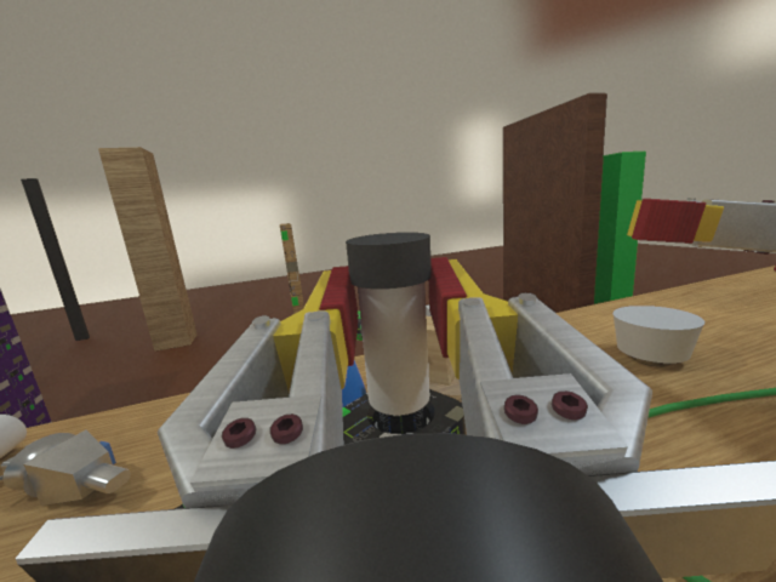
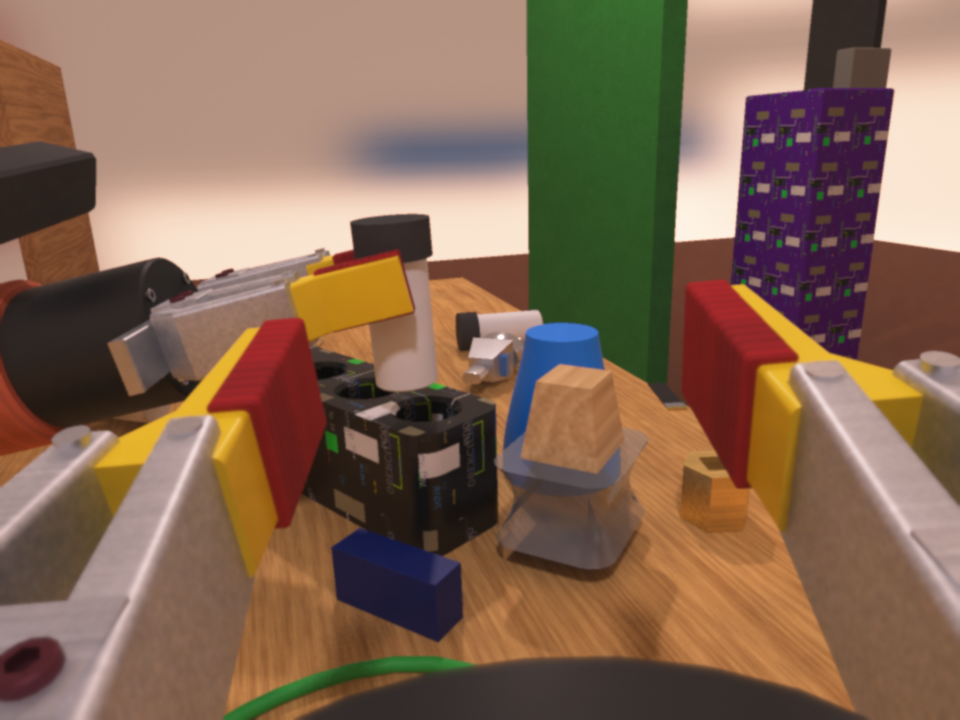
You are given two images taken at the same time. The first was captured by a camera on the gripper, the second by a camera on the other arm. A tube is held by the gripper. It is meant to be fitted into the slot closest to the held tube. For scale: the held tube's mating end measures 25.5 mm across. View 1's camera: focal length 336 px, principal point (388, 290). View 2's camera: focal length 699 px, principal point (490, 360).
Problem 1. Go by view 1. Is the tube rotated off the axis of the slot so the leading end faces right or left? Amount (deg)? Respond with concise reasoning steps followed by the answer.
Leading end at (399, 397)
50 mm back along its center line: (390, 282)
If it were straight, that would be at (388, 281)
The difference has a component of 2.2 px right
At about 2.63 px/mm, that's 2.2 / 2.63 = 0.8 mm
Its top leans asin(0.8 / 50) = 1° that way, so its leading end points left
Answer: 1° left

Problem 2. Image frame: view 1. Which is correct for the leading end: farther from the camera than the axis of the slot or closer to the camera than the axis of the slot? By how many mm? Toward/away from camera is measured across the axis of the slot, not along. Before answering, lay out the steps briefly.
View 1: leading end at (399, 397), slot at (400, 411)
View 2: leading end at (407, 382), slot at (426, 408)
Let g be the gap along the axis, d the offset away from view 1's camera, and s the offset to the right in view 1
s ≈ -0.2 mm
In view 1 it looks 5.7 mm out along the axis: 0.83 g + 0.56 d = 5.7
In view 2 it looks -7.4 mm across the axis (right is positive): 1.0 d - 0.07 s = -7.4
Solving: g = 11.9 mm, d = -7.4 mm
Answer: 7.4 mm closer

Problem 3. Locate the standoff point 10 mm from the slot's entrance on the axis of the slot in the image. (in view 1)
(399, 392)

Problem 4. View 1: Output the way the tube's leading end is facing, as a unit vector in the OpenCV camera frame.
[0.07, 0.96, 0.28]

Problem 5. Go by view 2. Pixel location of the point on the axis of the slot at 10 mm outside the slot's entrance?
(425, 385)

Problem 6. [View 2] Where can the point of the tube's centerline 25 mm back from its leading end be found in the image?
(401, 323)

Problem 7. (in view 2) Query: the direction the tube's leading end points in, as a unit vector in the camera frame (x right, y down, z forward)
[0.06, 0.95, 0.32]

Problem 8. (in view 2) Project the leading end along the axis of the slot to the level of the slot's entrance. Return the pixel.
(409, 408)

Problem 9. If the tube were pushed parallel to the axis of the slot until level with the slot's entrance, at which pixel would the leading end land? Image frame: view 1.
(401, 422)
